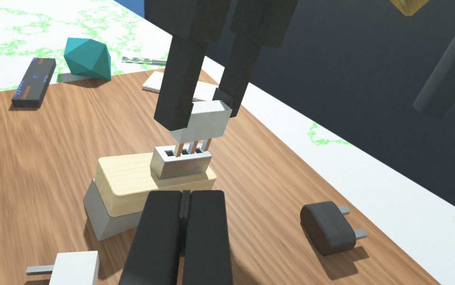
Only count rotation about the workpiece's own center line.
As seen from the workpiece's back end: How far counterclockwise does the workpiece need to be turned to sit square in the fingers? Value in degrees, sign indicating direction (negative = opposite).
9

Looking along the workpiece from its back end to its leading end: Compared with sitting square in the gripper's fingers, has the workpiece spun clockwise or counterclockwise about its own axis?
clockwise
